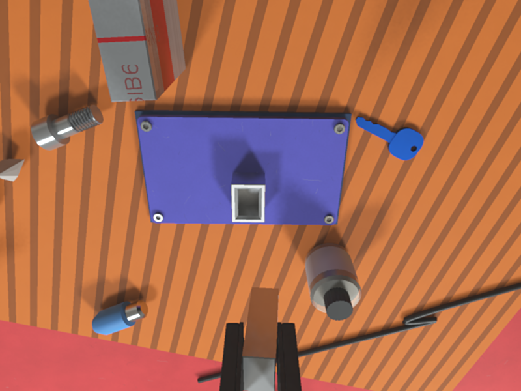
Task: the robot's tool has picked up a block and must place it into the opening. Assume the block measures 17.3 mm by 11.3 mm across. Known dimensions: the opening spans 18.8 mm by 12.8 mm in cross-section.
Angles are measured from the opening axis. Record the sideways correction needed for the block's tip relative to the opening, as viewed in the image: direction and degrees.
Left, 4.2°
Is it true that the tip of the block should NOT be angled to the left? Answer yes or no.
no
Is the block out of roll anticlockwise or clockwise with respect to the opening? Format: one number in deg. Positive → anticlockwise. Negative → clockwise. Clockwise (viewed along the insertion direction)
0.8
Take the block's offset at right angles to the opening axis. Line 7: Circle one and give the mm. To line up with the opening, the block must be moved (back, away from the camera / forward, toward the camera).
Forward, toward the camera, 4 mm
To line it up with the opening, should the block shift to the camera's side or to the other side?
the camera's side
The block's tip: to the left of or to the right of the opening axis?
Right
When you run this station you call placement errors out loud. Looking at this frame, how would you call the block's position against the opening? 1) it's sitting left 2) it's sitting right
2
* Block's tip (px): (265, 303)
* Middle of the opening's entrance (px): (248, 204)
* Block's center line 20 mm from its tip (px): (261, 339)
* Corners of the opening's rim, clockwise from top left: (237, 190), (259, 190), (258, 217), (237, 217)
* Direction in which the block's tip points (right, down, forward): [0.07, -0.45, 0.89]
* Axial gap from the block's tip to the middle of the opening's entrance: 7.9 cm
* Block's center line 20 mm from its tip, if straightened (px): (265, 341)
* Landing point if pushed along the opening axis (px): (263, 209)
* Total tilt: 4.6°
